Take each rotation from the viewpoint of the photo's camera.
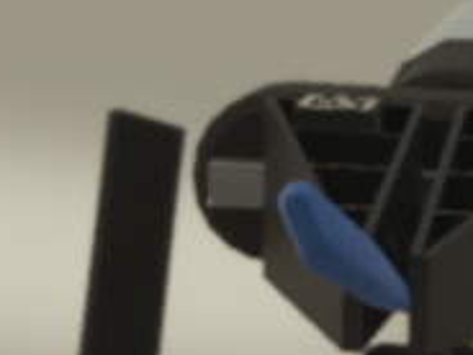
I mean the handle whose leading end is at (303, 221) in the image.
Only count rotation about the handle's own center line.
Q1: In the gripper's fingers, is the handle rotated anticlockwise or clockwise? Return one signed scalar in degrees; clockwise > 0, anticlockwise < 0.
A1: -28
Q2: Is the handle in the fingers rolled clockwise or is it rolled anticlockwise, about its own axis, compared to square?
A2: anticlockwise
